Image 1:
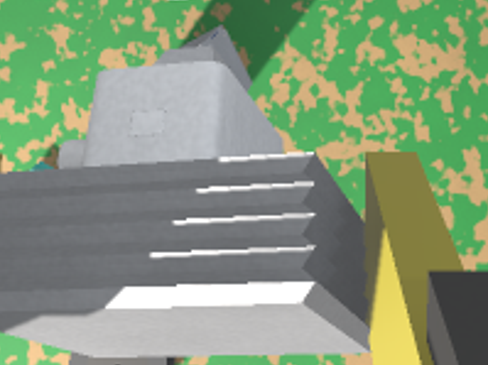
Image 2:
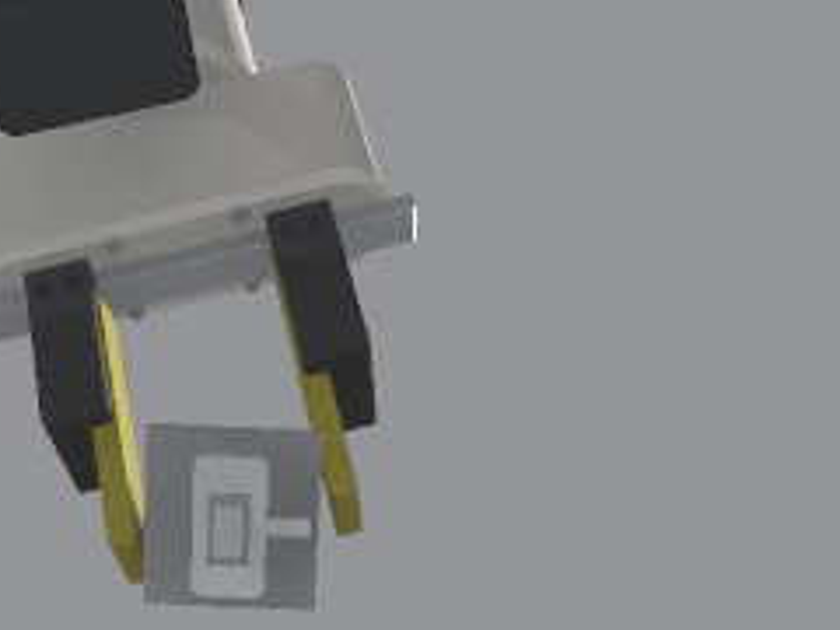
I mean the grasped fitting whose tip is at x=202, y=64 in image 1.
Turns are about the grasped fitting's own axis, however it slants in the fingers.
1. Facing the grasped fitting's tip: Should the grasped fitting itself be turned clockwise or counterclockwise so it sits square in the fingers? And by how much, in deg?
15° counterclockwise

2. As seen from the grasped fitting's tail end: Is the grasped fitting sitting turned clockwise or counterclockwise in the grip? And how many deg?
15° counterclockwise

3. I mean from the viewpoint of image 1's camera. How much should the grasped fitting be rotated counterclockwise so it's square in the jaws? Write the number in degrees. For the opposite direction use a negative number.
-15
